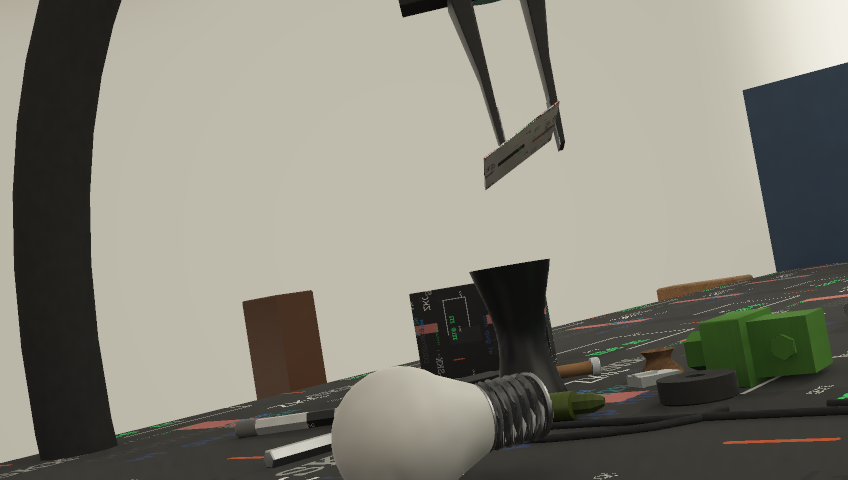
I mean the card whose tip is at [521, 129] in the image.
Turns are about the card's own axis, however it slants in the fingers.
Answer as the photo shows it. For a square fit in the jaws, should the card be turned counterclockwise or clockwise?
clockwise
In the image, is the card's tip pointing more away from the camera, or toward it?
toward
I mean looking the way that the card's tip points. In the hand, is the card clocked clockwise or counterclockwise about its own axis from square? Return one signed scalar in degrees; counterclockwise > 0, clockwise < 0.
-25
